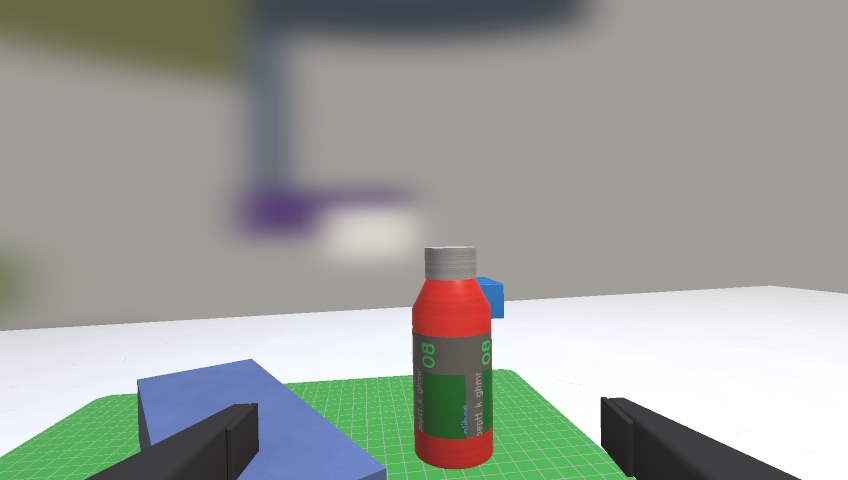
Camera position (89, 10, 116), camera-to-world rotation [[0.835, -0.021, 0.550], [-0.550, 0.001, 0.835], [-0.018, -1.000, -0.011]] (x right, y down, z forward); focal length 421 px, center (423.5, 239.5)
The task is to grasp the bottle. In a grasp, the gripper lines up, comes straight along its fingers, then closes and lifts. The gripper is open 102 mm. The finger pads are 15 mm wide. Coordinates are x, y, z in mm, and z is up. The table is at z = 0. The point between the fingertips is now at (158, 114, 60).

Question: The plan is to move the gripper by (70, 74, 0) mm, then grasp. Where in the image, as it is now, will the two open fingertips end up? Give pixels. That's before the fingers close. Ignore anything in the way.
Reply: (364, 342) and (554, 339)

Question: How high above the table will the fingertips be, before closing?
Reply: 59 mm

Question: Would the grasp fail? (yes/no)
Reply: no
